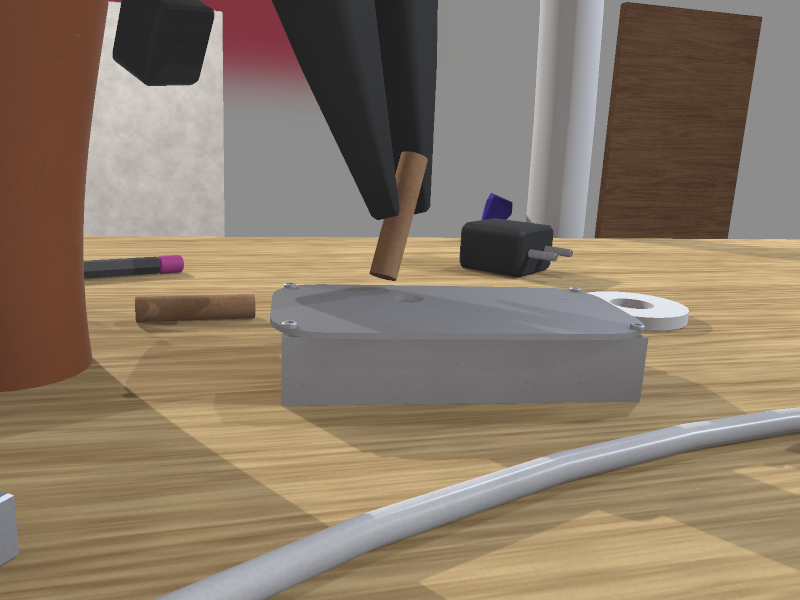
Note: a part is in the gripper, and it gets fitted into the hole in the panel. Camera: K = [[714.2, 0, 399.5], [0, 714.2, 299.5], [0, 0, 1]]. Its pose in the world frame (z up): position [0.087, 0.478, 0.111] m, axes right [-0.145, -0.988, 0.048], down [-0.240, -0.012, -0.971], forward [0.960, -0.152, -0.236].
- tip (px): [382, 276]
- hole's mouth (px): [408, 298]
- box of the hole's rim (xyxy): [393, 295, 423, 302]
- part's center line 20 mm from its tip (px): [397, 220]
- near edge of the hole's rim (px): [408, 302]
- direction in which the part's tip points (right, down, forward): [-0.25, 0.96, -0.14]
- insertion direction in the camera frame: [-0.05, 0.97, 0.24]
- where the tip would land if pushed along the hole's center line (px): [382, 289]
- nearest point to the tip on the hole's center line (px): [409, 285]
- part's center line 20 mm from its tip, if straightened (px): [385, 217]

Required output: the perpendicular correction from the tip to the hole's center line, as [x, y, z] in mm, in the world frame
[-12.2, -7.0, 0.0]

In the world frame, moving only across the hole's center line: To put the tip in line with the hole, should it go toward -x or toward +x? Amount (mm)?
-x, 12.2 mm

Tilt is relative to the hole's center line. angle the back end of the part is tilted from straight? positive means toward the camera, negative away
-21°

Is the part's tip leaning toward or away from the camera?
It's leaning toward the camera.

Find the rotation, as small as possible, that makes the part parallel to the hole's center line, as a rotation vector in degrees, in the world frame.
[-15, -19, 0]

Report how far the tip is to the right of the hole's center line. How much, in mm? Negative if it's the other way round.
-8.7

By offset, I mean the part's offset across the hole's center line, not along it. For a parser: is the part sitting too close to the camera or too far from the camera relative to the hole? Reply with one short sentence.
It is too far from the camera.

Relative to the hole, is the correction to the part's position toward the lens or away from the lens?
Toward the lens

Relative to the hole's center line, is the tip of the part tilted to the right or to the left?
left

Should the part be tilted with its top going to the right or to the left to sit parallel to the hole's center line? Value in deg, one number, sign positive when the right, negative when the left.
-12

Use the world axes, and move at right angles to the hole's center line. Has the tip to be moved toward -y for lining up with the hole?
yes
